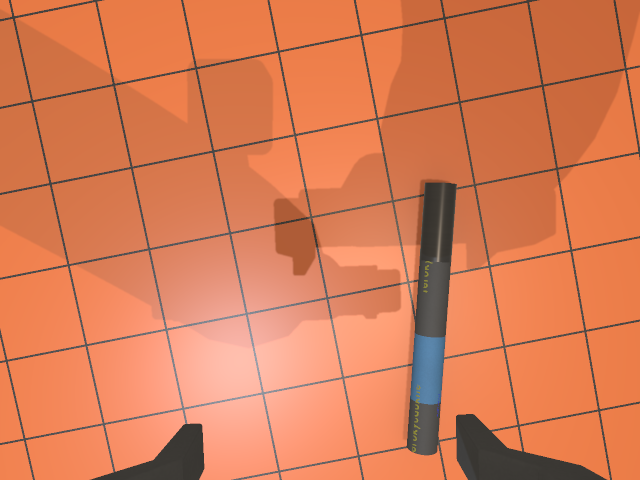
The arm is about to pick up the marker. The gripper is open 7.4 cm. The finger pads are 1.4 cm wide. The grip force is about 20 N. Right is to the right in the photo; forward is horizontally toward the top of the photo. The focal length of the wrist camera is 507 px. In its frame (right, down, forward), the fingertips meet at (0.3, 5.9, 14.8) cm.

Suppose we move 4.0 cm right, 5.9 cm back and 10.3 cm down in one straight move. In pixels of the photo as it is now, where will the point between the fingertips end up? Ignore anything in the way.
(405, 466)

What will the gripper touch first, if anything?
Nothing

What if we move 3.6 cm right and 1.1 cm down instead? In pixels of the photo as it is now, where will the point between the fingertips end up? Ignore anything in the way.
(445, 427)

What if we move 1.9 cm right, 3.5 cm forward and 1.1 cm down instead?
(389, 317)

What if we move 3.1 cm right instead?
(435, 443)

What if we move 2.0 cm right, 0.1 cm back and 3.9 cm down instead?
(381, 397)

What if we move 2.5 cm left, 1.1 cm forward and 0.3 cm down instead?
(244, 402)

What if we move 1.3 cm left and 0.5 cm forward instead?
(283, 424)

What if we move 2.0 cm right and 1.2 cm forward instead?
(398, 403)
